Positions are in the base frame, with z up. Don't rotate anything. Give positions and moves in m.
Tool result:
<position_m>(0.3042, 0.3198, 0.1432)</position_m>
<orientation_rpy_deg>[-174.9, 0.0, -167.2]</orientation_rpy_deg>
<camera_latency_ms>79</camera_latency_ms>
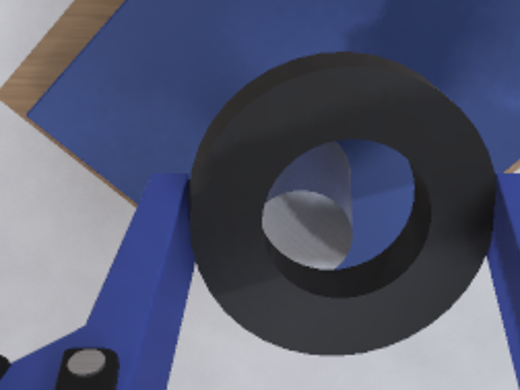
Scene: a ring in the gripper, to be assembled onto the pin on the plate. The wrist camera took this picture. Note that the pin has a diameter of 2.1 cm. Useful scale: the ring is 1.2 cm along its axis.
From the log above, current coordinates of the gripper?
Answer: (0.3042, 0.3198, 0.1432)

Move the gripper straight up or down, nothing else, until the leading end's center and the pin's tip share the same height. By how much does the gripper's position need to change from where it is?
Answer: (0.0000, 0.0000, -0.0124)

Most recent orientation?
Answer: [-174.9, 0.0, -167.2]
